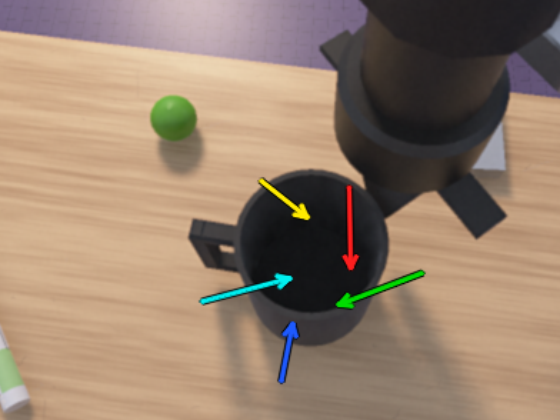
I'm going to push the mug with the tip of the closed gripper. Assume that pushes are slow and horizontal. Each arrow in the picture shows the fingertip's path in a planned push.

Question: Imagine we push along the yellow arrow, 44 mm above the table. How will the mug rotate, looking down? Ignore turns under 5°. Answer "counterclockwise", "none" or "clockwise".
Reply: clockwise

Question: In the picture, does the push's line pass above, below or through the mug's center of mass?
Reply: Above it

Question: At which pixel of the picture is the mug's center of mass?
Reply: (301, 265)

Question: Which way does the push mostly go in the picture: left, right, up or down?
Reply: right

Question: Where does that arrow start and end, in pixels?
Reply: From (261, 181) to (307, 217)
